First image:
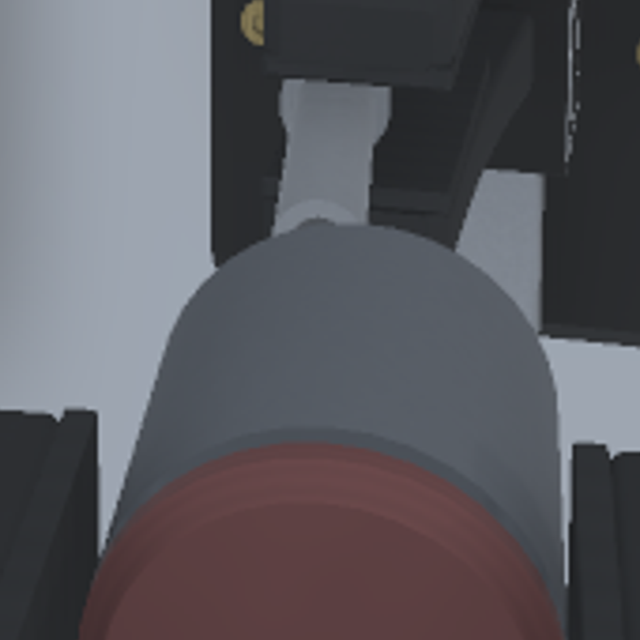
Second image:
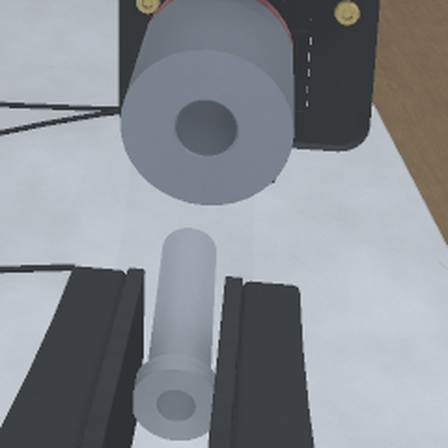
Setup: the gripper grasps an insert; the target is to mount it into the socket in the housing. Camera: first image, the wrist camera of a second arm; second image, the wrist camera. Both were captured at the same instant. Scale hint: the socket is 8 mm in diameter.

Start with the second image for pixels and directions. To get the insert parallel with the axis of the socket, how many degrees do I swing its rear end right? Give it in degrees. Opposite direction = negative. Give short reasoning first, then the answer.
Tip at [189, 251]
20 mm back along its center line: [178, 382]
If it were straight, that would be at [170, 376]
The difference has a component of 8.2 px right
At about 10.6 px/mm, that's 8.2 / 10.6 = 0.8 mm
Its rear end leans asin(0.8 / 20) = 2° that way, so its tip points left
Answer: -2
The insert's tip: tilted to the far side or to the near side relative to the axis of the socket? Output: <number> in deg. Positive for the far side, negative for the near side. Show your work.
Tip at [189, 251]
20 mm back along its center line: [178, 382]
If it were straight, that would be at [170, 376]
The difference has a component of 4.2 px to the far side
At about 8.62 px/mm, that's 4.2 / 8.62 = 0.5 mm
Its rear end leans asin(0.5 / 20) = 1° that way, so its tip points to the near side
Answer: -1
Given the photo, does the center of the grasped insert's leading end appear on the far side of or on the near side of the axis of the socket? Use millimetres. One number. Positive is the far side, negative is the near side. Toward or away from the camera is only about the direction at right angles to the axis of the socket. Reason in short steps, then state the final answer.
The second image: tip at [189, 251], socket at [206, 129]
The first image: tip at [318, 242], socket at [355, 411]
Let g be the gap along the axis, d the offset away from the second image's camera, and s the offset to the right in the second image
s ≈ 0.2 mm
In the second image it looks 13.5 mm out along the axis: 0.49 g + 0.87 d = 13.5
In the first image it looks 9.9 mm out along the axis: 0.5 g - 0.19 d + 0.84 s = 9.9
Solving: g = 20.9 mm, d = 3.8 mm
Answer: 3.8
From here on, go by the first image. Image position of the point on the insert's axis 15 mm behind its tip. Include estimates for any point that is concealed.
[330, 141]
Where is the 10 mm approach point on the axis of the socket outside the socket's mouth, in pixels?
[367, 324]
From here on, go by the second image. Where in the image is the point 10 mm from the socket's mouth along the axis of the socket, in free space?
[199, 169]
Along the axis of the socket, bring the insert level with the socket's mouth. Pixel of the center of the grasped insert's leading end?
[203, 156]
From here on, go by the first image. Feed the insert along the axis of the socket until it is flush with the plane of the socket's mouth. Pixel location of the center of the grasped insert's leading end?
[286, 410]
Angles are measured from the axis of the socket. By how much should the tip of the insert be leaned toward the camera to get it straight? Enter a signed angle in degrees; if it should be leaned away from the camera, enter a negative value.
2°
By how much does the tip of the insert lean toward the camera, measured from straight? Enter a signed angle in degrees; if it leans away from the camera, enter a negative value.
-2°
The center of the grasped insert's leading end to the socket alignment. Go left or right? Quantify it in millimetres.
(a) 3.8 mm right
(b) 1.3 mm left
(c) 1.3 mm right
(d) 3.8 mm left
a
